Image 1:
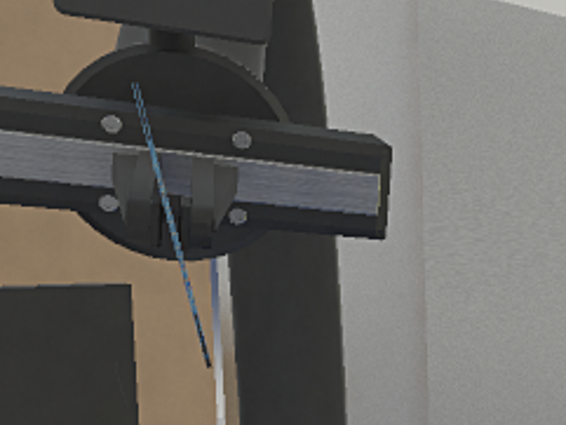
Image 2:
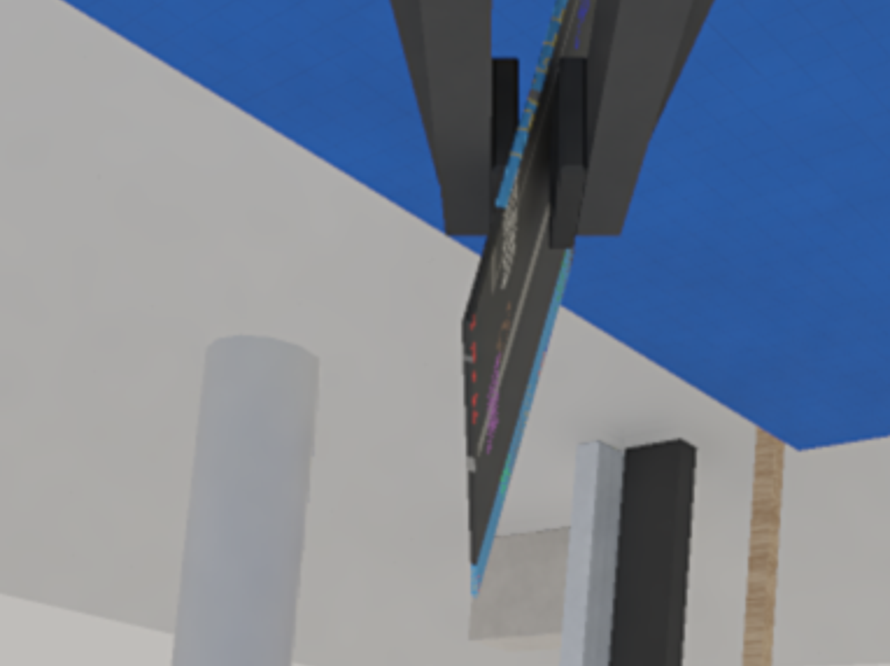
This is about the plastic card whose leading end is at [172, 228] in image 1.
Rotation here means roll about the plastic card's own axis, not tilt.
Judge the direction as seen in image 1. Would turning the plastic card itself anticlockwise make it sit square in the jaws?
No
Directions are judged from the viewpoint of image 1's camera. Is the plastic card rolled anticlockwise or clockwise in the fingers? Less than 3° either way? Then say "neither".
Anticlockwise
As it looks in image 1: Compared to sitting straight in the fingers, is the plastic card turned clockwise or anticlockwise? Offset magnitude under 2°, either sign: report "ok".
Anticlockwise
